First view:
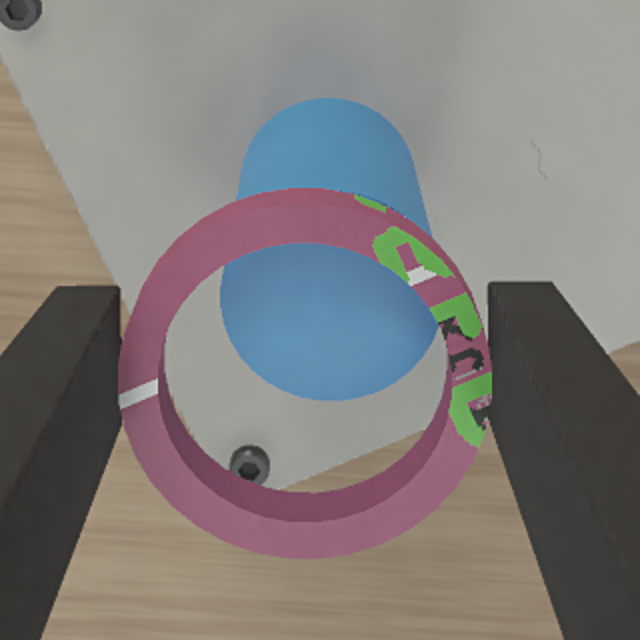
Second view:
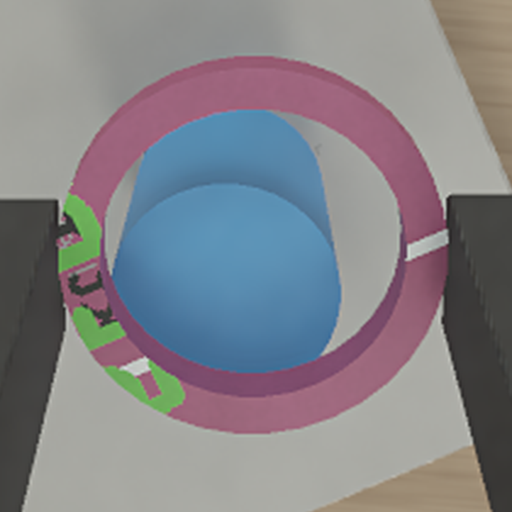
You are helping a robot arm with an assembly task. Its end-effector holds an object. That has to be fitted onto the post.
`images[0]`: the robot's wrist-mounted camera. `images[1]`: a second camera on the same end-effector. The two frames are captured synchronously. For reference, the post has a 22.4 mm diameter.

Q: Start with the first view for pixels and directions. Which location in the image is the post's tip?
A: (331, 297)
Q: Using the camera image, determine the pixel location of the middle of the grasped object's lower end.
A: (305, 360)
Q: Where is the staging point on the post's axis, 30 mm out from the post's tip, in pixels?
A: (339, 506)
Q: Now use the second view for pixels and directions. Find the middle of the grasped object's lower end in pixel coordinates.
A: (252, 237)
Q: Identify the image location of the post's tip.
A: (225, 294)
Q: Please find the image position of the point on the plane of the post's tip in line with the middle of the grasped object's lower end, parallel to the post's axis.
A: (252, 233)
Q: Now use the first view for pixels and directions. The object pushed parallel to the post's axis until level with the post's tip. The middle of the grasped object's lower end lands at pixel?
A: (305, 355)
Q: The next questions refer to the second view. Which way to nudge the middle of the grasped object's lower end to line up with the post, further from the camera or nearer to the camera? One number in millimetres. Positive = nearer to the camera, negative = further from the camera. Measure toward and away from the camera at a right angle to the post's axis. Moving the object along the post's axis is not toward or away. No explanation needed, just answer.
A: -6.2
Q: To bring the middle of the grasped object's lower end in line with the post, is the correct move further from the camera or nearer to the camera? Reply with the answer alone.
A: further
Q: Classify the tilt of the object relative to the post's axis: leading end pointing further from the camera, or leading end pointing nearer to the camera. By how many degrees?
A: 2.2 degrees nearer
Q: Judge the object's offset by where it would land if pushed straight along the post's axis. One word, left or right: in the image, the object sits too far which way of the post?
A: right
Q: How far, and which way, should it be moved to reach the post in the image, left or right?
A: 2.5 mm left
